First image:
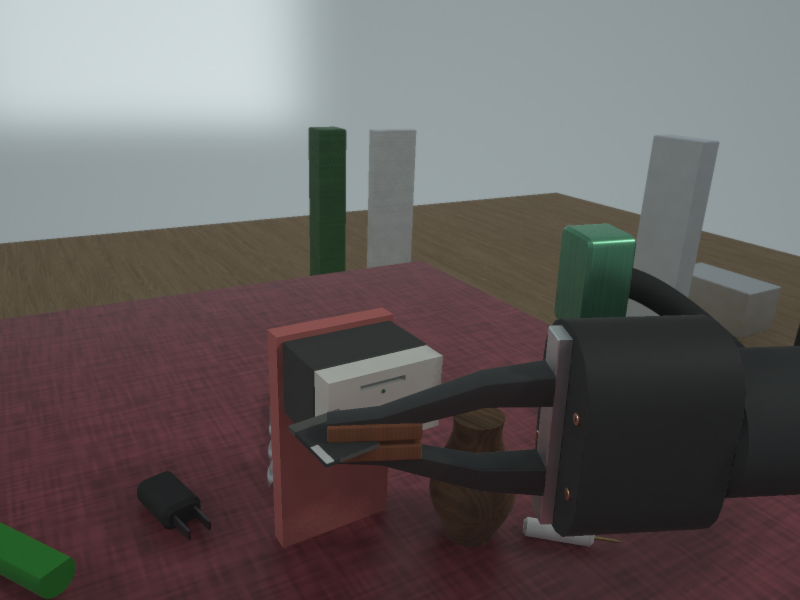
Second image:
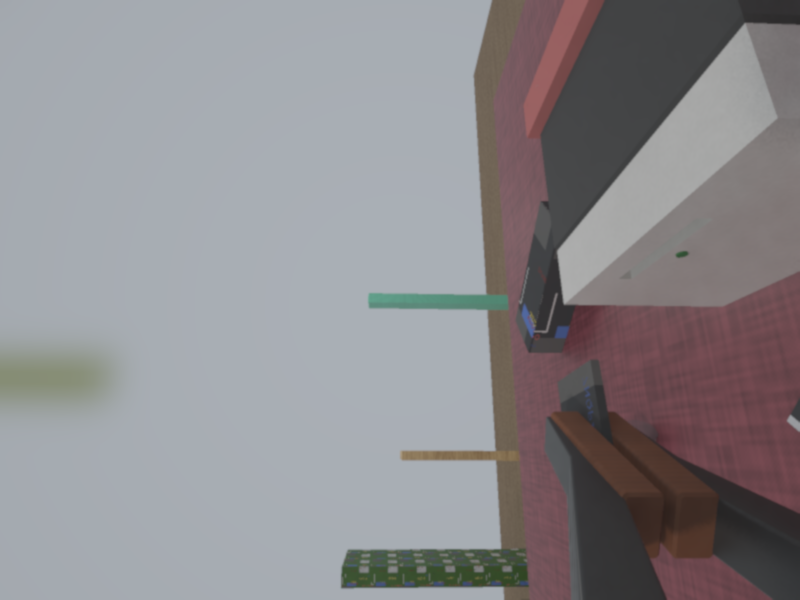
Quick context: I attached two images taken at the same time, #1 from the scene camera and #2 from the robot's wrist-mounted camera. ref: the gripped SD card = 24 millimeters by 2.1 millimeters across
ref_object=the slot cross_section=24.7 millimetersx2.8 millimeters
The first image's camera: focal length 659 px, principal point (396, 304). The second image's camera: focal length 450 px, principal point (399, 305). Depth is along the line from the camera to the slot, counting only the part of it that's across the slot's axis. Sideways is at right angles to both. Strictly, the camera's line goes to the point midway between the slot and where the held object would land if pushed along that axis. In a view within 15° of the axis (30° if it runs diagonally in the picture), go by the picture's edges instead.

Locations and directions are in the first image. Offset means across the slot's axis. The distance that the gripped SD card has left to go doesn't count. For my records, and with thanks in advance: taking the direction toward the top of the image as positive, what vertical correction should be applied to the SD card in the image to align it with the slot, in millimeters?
+32.1 mm

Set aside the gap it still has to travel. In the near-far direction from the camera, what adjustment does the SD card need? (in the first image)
Move it farther from the camera.

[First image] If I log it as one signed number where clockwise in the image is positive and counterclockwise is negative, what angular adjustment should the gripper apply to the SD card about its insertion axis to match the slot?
2°

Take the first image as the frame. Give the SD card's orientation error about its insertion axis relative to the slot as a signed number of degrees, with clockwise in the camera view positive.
-2°

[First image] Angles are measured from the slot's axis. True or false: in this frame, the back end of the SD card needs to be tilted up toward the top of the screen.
False

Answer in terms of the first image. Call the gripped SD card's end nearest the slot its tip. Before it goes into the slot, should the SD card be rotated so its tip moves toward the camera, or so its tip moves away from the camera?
It should be rotated so its tip moves away from the camera.

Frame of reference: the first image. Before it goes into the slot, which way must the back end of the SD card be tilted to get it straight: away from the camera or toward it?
The back end must be tilted 2° toward the camera.
